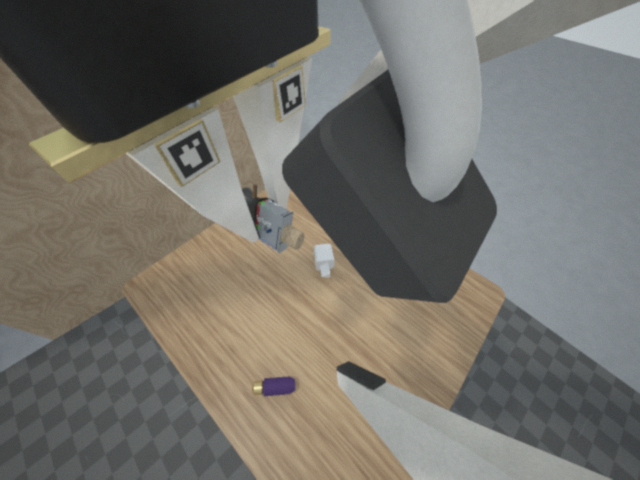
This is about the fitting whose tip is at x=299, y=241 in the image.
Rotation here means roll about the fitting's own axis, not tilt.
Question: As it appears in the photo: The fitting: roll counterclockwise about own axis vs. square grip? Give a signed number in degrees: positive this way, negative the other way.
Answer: -24
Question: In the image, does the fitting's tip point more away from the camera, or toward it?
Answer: Toward
